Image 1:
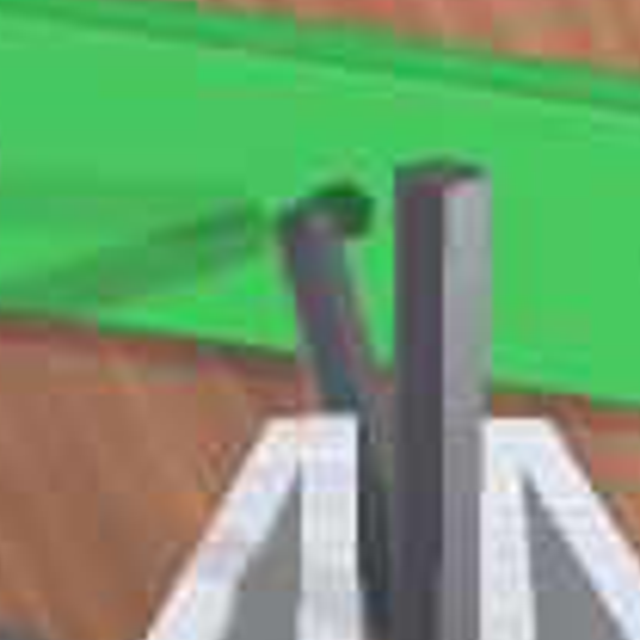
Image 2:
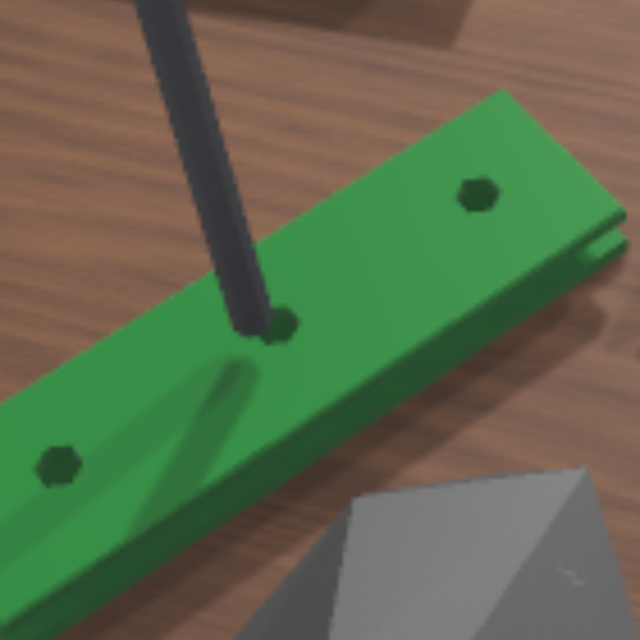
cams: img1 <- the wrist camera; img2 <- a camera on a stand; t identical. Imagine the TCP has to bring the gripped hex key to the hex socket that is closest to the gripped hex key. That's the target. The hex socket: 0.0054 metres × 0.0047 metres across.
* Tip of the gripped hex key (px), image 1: [303, 229]
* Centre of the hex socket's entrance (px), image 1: [339, 212]
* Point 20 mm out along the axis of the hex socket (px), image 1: [345, 351]
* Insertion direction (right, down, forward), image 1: [-0.01, -0.56, 0.83]
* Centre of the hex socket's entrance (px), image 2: [276, 325]
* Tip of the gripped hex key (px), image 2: [254, 324]
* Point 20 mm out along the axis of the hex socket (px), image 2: [250, 214]
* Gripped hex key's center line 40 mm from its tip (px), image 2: [169, 39]
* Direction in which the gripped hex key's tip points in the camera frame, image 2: [0.16, 0.81, 0.57]
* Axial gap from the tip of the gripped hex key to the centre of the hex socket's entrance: 2.9 mm
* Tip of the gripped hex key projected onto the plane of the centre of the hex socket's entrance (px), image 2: [257, 340]
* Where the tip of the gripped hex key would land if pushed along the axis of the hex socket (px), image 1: [303, 210]

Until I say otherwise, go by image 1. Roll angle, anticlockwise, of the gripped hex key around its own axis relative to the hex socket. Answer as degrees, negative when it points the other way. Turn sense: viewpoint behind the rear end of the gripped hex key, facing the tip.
10

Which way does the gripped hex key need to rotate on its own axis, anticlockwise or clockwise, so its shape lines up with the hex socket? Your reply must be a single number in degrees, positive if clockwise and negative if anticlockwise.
10

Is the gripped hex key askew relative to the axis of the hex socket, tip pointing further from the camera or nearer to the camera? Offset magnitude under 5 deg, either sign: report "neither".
Further

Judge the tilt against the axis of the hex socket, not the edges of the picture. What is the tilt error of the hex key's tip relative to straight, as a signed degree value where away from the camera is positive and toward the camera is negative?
+10°

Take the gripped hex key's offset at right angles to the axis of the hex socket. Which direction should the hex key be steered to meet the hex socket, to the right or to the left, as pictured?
It should be steered to the right.

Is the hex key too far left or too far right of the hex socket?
left

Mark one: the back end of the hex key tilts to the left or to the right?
right

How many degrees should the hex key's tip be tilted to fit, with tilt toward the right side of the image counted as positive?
4°

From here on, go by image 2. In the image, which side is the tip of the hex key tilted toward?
Right

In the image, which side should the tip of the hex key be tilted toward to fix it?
Left

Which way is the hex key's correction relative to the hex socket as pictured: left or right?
Right
